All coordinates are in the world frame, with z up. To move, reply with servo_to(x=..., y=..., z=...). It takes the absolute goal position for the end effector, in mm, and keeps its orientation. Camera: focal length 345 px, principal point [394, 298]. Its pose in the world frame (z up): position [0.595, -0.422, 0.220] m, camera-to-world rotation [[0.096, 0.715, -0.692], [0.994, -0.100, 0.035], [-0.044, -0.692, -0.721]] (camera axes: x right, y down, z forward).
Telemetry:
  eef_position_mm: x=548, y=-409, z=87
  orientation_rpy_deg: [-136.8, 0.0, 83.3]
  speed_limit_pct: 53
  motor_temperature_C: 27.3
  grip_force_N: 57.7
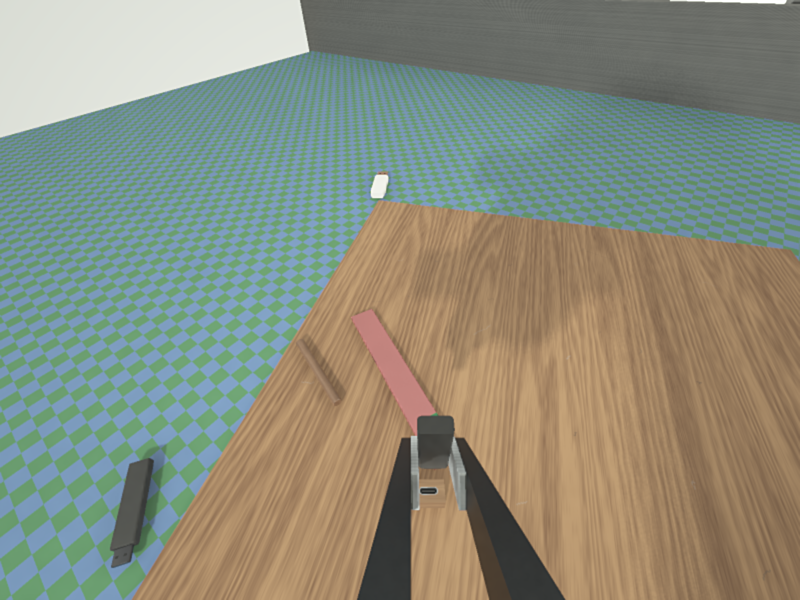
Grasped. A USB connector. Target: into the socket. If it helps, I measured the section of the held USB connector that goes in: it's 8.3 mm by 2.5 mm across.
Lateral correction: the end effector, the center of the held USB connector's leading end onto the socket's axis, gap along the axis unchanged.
servo_to(x=547, y=-409, z=87)
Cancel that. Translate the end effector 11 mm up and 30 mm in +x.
servo_to(x=578, y=-409, z=98)
